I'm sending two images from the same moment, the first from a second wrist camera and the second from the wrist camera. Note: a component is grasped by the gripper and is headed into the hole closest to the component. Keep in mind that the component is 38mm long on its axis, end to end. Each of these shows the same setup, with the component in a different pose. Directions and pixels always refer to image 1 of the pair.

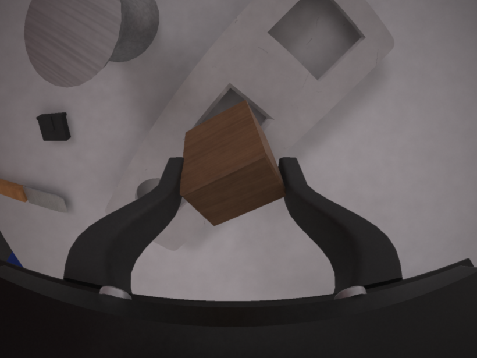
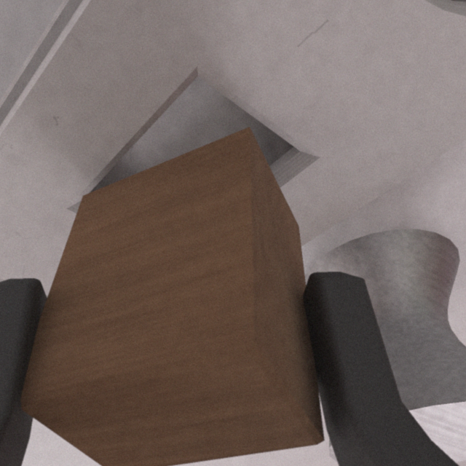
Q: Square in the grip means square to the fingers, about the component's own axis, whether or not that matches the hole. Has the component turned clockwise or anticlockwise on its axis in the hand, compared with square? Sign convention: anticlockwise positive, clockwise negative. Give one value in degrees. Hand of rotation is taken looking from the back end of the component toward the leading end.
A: 28

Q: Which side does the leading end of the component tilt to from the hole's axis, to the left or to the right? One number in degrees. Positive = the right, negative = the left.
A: -8

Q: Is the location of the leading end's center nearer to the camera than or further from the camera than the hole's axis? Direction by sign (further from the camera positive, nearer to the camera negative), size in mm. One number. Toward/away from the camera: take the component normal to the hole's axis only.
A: -0.5

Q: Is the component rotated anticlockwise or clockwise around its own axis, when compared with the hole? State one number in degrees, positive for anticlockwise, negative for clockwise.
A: -22

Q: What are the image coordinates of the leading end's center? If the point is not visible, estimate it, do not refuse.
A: (226, 132)

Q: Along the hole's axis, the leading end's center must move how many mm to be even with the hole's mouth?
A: 5.1 mm

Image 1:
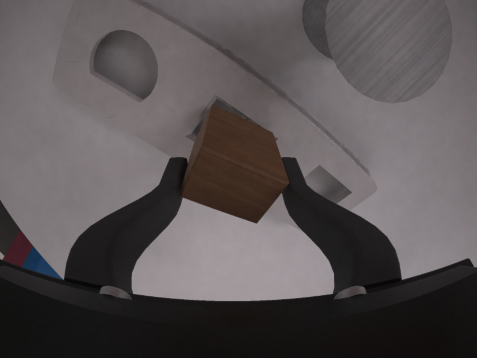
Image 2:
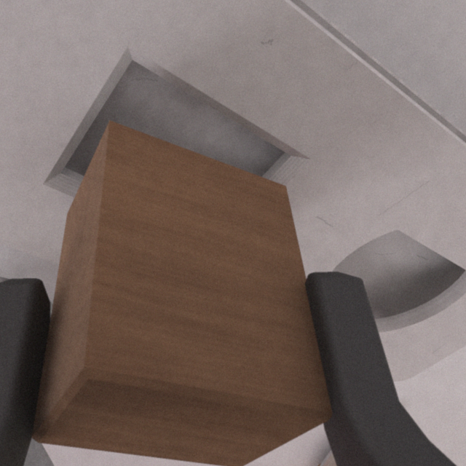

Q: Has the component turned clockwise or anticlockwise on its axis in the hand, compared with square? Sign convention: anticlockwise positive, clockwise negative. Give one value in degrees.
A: -26

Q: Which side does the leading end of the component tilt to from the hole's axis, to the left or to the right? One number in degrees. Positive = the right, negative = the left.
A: -4

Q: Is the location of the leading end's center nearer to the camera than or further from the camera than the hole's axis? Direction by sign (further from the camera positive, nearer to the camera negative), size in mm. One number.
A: -2.5

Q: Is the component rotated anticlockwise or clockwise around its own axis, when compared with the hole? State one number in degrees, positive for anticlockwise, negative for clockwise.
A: 9

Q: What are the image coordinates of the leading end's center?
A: (232, 136)

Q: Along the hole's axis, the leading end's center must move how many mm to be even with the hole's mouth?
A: 3.6 mm

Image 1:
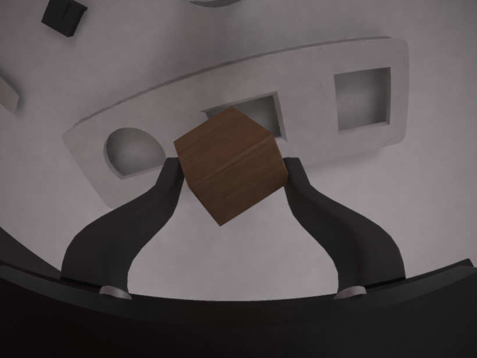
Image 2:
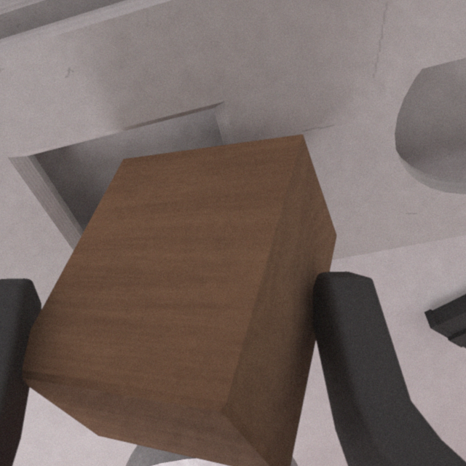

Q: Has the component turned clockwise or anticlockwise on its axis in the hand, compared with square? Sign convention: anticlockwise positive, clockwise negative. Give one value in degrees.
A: 26

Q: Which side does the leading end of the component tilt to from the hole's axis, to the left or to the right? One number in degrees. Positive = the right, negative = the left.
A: -19

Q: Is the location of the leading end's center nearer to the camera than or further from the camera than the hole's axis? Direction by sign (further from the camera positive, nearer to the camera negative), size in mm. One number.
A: 4.8

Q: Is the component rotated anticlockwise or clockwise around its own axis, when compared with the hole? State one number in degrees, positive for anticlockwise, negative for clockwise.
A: 9

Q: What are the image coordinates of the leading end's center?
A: (212, 141)

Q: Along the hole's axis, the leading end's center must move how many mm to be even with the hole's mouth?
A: 5.4 mm
